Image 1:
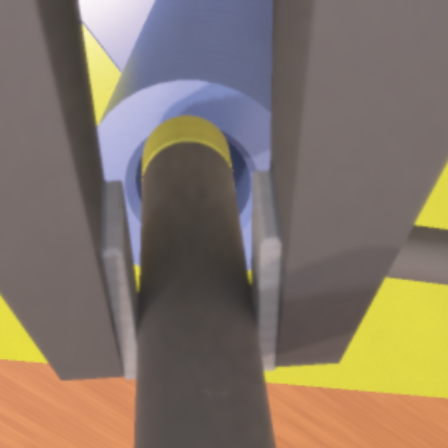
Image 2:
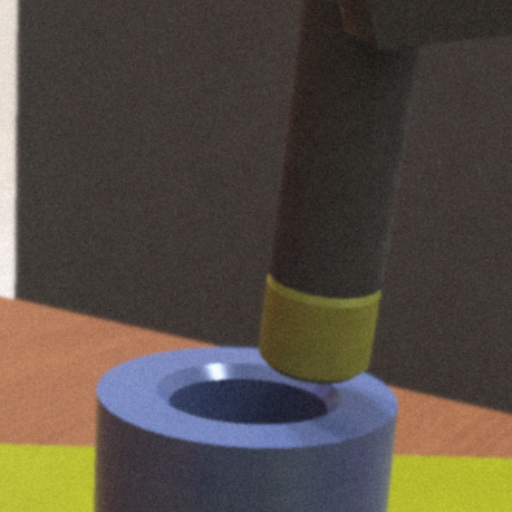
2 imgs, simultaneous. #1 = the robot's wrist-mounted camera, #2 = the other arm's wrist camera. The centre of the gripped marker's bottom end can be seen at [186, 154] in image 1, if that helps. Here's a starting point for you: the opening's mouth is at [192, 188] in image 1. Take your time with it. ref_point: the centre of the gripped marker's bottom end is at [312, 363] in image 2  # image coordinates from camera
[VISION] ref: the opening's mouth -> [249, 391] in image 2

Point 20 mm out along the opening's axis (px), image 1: [176, 255]
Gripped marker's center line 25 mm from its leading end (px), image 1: [191, 234]
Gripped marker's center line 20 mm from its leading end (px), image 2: [337, 193]
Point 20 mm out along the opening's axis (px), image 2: [261, 215]
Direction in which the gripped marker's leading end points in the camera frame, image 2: [-0.15, 0.91, 0.38]
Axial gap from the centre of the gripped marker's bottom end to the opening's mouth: 3.4 mm
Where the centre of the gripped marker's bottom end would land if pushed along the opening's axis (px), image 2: [310, 392]
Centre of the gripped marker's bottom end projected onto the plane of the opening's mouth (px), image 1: [188, 144]

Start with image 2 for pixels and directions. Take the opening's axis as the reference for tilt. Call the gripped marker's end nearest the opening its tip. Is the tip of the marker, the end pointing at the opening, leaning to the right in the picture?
No

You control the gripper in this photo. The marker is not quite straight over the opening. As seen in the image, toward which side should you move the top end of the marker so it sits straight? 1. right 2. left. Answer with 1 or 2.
2

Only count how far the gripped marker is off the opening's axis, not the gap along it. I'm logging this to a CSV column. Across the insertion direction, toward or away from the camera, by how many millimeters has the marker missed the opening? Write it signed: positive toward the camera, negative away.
-1.4

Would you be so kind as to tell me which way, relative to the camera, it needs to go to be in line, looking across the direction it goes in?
Toward the camera

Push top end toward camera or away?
away

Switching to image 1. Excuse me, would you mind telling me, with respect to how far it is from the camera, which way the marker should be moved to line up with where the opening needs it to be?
Farther from the camera

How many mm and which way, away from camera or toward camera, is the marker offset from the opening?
6.6 mm toward the camera.

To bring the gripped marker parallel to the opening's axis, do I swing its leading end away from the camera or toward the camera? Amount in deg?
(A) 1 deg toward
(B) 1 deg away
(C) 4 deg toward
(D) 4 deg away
C

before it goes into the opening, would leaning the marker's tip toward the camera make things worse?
no
